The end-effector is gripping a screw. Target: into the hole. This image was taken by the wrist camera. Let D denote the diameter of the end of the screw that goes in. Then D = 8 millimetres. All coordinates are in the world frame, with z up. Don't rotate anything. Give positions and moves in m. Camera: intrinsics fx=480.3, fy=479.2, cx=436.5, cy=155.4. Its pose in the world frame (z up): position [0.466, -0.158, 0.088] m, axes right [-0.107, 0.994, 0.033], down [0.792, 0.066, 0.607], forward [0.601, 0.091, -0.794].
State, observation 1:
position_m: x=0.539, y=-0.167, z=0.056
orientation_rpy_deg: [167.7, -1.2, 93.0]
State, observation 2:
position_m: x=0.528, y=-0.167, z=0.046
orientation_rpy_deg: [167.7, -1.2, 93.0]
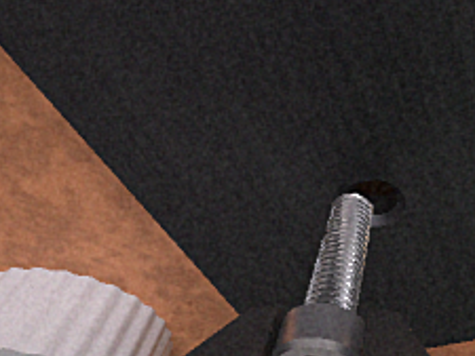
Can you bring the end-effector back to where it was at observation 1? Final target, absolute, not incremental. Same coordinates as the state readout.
x=0.539, y=-0.167, z=0.056

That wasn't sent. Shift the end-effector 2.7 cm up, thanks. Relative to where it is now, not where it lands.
x=0.000, y=0.000, z=0.027
